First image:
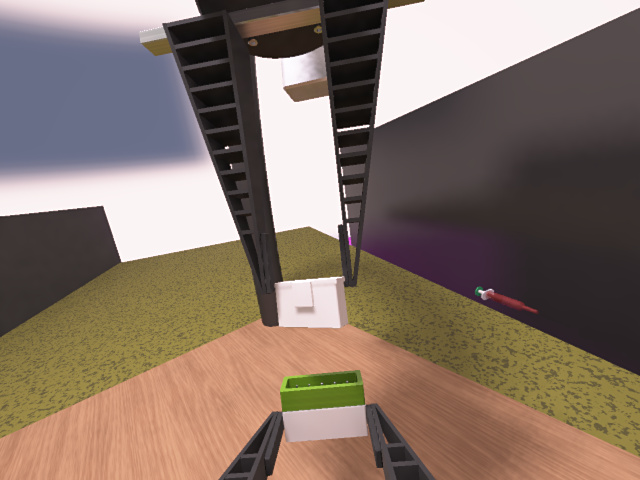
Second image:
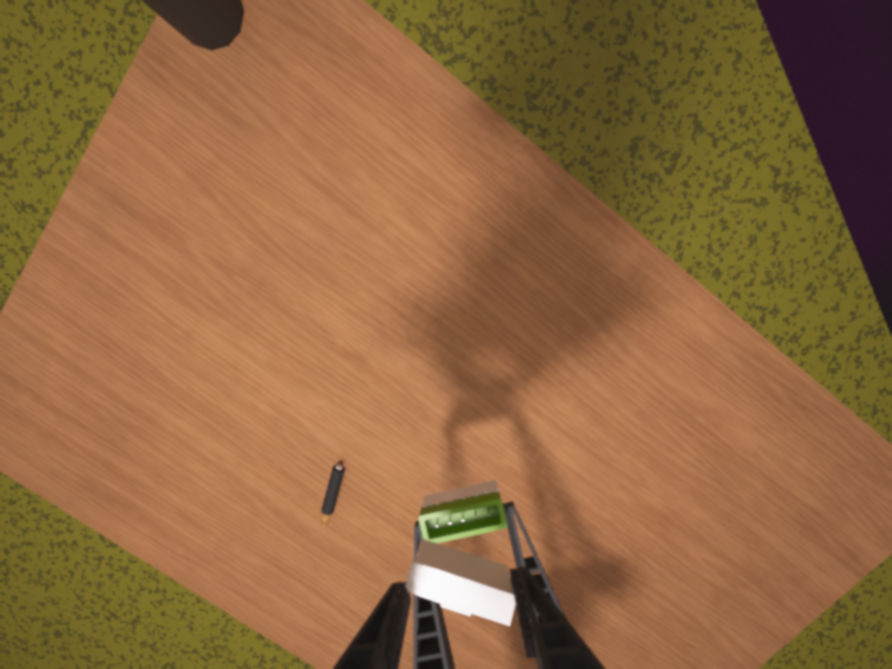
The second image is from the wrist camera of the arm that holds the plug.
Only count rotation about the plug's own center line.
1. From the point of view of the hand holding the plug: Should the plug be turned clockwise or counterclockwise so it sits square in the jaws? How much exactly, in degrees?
Counterclockwise, 23 degrees
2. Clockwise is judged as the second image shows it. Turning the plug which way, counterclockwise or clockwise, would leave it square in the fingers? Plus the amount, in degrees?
Counterclockwise, 23 degrees
